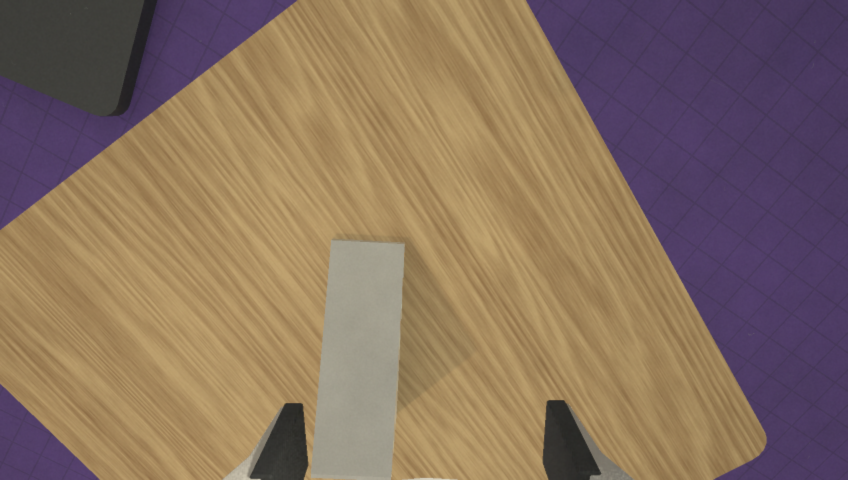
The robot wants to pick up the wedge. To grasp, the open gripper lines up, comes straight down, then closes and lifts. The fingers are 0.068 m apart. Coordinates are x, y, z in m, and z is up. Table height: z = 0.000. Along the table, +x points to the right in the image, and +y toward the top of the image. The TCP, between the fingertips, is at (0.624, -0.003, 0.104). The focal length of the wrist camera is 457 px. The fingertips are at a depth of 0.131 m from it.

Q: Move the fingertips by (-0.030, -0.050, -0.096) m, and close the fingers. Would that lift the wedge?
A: Yes.

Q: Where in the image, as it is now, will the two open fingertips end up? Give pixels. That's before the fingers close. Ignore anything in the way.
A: (300, 393) and (431, 391)

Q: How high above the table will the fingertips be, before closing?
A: 0.009 m

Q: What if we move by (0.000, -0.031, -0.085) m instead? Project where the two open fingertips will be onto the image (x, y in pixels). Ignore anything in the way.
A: (353, 372) and (494, 370)

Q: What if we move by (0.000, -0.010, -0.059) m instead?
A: (343, 359) and (506, 358)

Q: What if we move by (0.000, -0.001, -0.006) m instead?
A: (311, 422) and (538, 420)

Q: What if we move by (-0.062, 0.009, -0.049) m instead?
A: (174, 328) and (352, 326)

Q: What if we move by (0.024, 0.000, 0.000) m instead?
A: (388, 434) and (626, 431)
